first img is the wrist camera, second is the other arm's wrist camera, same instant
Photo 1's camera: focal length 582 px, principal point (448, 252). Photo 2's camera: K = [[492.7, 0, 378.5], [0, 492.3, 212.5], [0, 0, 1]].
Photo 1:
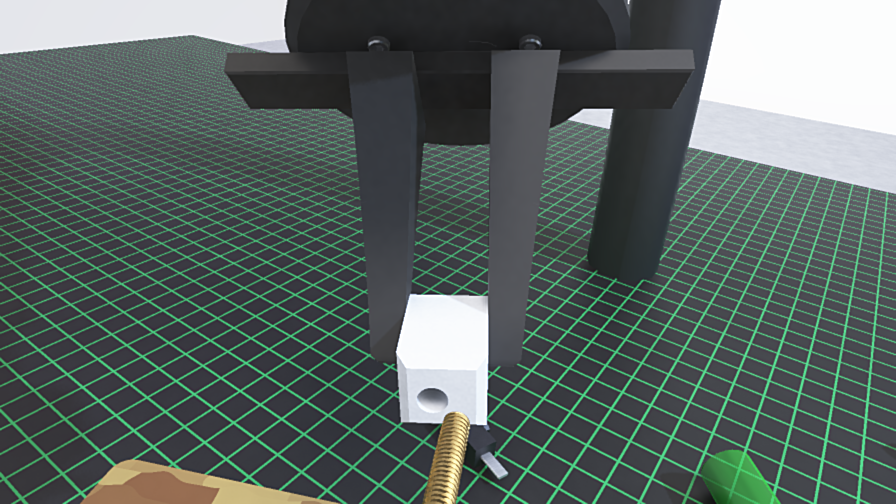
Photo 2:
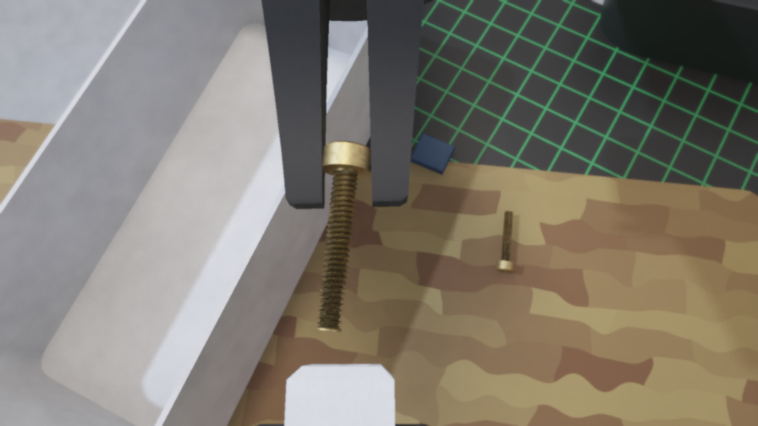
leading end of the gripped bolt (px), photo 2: (328, 330)
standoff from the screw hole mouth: 6 mm
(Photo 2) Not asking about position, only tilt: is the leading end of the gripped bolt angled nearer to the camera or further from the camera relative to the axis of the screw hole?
further
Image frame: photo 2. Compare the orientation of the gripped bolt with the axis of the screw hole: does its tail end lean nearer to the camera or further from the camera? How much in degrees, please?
nearer, 4 deg
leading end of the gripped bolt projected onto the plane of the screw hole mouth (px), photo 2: (327, 365)
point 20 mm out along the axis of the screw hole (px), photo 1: (421, 485)
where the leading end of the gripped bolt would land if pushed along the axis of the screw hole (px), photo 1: (458, 399)
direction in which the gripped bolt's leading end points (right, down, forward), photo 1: [0.15, -0.39, 0.91]
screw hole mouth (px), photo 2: (355, 365)
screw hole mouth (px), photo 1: (432, 400)
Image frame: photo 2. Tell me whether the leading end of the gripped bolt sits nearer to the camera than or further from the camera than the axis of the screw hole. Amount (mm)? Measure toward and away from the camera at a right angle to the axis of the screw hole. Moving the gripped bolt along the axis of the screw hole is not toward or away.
0 mm
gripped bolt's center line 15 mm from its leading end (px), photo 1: (443, 484)
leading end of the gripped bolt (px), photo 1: (456, 421)
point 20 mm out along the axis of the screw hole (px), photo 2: (356, 253)
